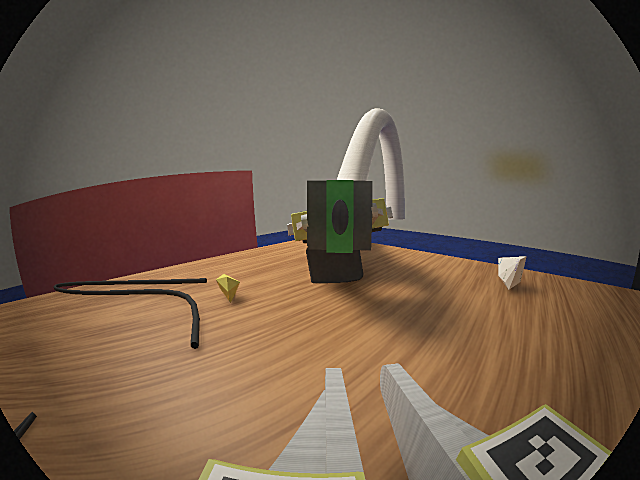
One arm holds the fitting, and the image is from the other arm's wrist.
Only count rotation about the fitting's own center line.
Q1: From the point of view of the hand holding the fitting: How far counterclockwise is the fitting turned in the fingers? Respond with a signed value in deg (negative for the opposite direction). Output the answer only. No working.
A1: 10
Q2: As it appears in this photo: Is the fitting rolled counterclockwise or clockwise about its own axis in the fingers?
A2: Clockwise
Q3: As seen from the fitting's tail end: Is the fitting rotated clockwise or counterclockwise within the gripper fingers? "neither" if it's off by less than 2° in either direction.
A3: Counterclockwise
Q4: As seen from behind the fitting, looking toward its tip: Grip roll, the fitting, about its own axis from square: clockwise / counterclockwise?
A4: Counterclockwise
